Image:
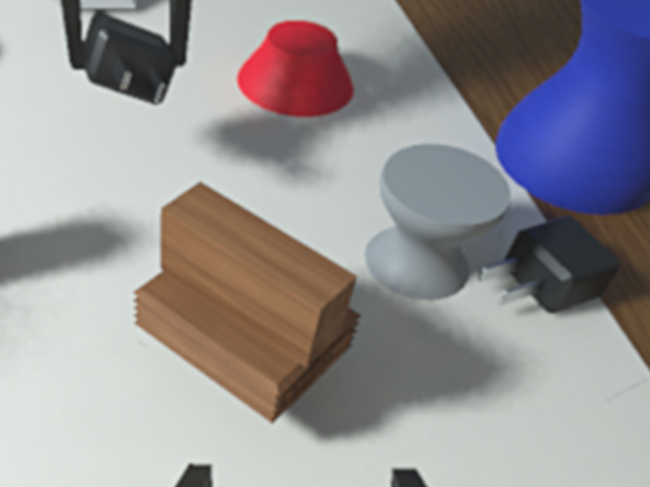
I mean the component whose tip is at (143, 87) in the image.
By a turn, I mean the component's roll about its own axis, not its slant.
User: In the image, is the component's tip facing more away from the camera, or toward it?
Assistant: toward
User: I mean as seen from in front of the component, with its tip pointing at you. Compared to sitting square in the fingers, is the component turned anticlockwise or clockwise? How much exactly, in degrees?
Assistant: clockwise, 20.9 deg
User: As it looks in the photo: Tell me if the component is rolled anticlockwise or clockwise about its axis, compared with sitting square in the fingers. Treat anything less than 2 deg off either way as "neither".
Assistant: clockwise
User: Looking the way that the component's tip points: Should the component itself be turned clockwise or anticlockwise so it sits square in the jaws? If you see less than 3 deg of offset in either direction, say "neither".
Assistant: clockwise
